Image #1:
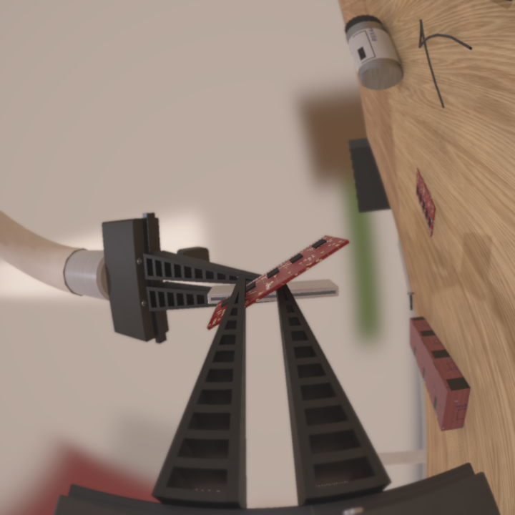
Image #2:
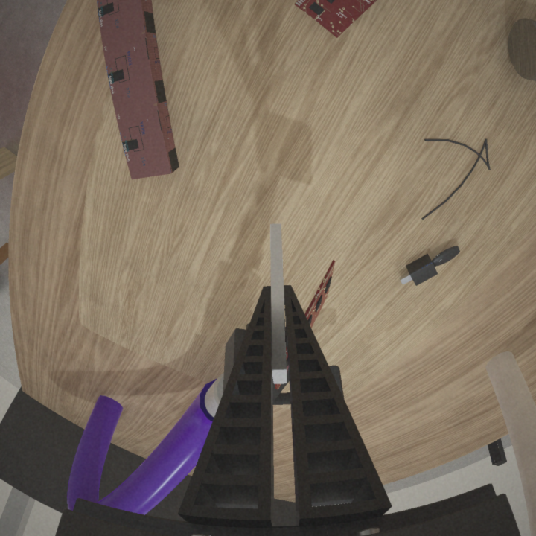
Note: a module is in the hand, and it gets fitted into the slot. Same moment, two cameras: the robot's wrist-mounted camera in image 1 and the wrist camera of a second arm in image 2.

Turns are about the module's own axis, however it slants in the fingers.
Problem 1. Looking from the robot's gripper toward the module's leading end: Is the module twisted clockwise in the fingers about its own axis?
No
